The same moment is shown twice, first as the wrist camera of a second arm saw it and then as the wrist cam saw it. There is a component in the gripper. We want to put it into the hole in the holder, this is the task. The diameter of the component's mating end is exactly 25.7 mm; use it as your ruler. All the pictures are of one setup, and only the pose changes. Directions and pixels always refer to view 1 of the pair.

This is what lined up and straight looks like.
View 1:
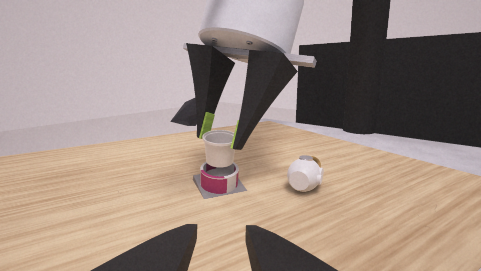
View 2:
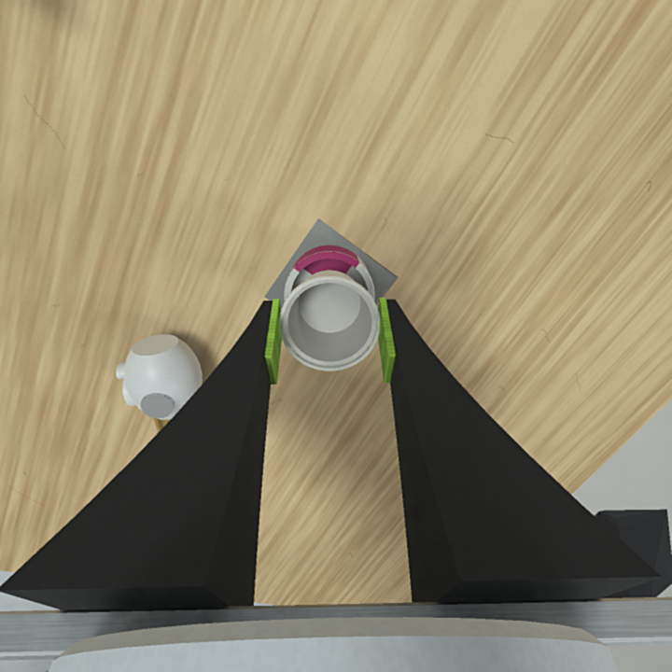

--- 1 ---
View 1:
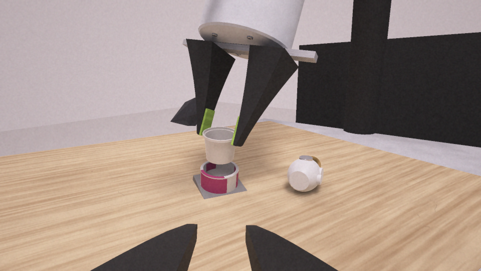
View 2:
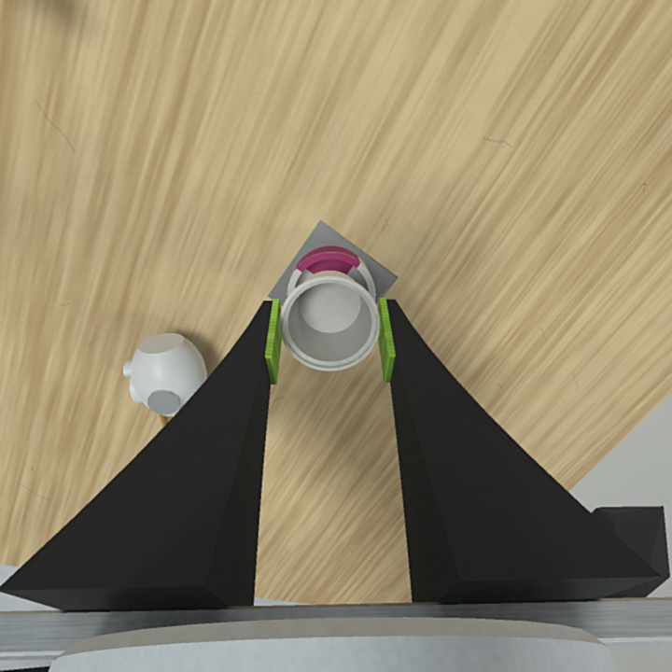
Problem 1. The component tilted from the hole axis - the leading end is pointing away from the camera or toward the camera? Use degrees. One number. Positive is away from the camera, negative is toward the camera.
0
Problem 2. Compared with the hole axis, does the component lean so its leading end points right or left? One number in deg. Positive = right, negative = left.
0
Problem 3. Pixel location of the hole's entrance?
[219, 167]

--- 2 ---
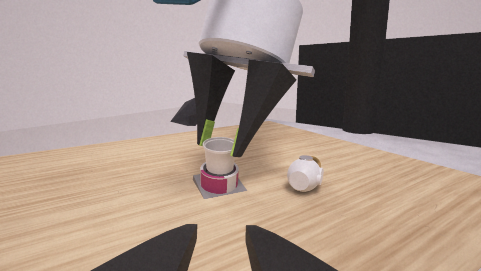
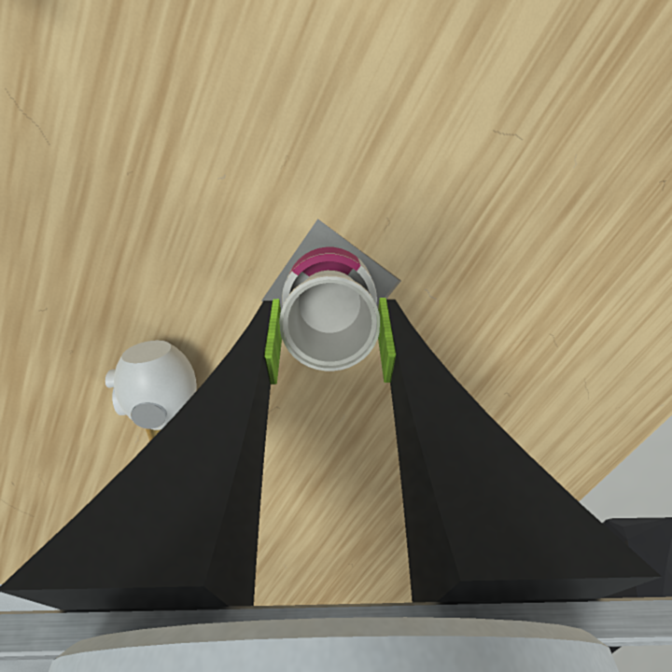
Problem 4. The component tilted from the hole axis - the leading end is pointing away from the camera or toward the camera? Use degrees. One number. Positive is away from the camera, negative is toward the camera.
0
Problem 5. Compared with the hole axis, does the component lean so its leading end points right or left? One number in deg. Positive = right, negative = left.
0
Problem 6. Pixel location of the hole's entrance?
[219, 167]

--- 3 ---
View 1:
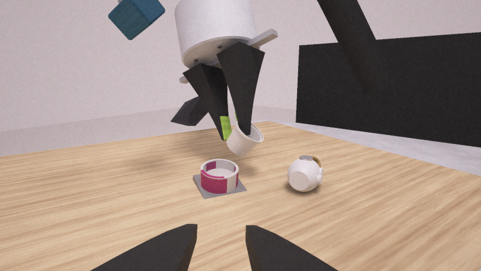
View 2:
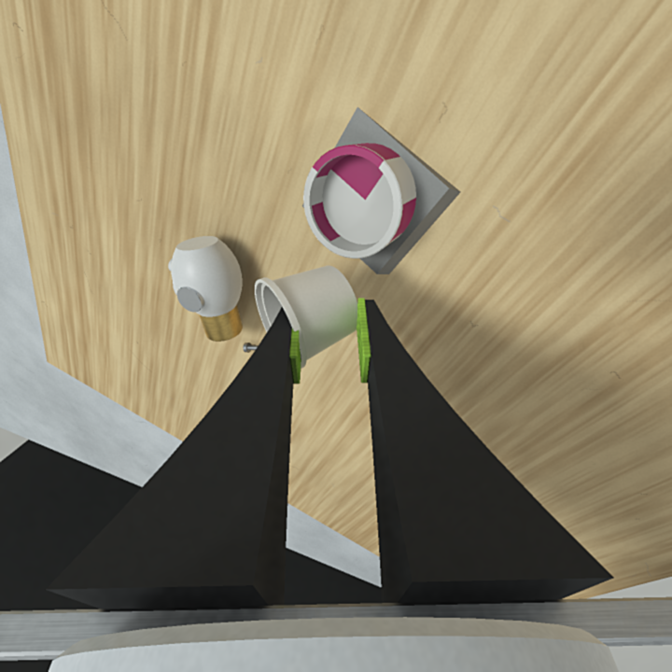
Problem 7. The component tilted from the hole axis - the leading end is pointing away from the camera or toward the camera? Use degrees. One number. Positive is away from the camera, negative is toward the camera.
+11
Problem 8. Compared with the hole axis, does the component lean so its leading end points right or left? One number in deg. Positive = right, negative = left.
-30
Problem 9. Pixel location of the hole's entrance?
[219, 167]

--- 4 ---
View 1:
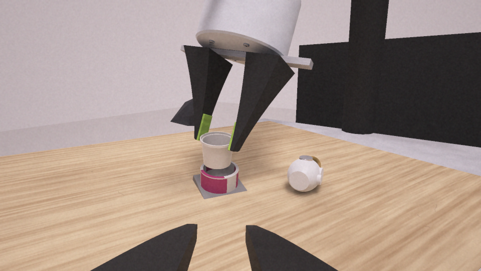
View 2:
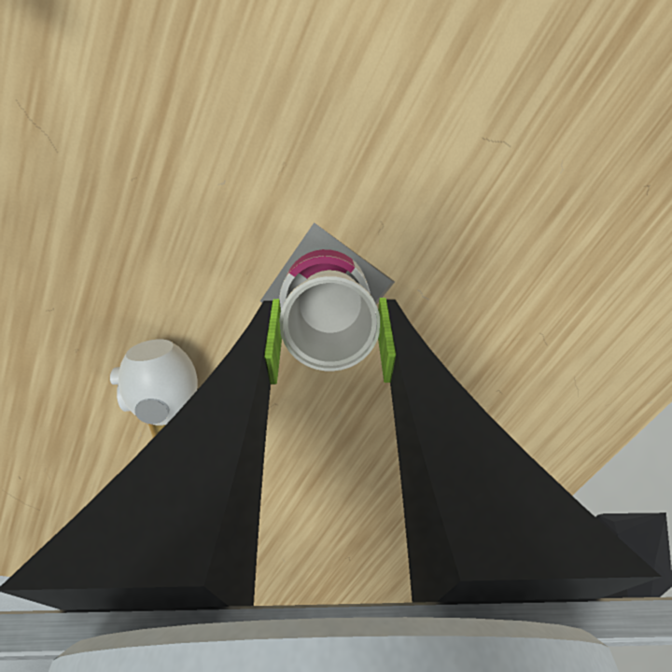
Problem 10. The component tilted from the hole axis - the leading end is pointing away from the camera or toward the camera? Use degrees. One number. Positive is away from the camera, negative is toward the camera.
0
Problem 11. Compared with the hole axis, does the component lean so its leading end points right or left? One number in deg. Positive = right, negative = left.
0
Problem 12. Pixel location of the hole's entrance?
[219, 167]

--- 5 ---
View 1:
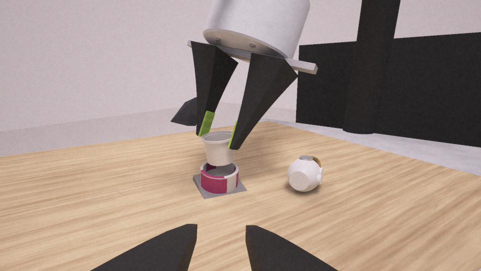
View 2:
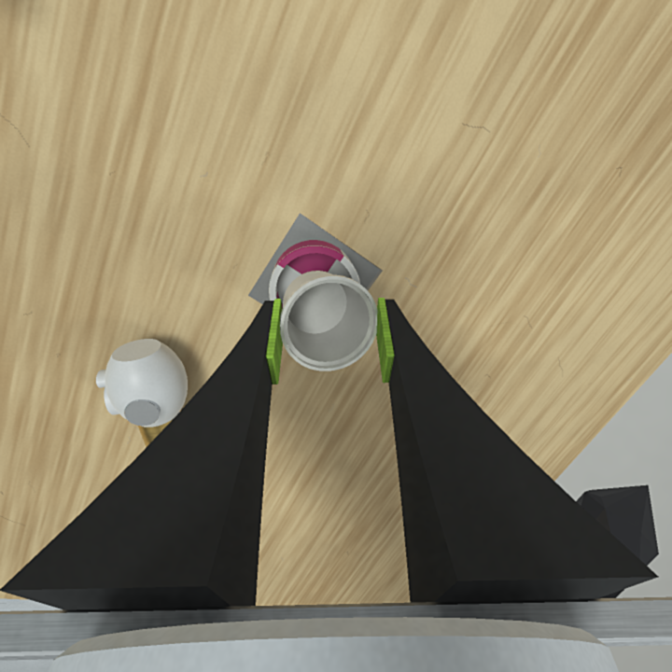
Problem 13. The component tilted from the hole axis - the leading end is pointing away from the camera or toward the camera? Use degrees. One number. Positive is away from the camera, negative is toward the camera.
-5
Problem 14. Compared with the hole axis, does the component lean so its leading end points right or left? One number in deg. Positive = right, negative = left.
+7
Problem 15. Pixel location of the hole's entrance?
[219, 167]
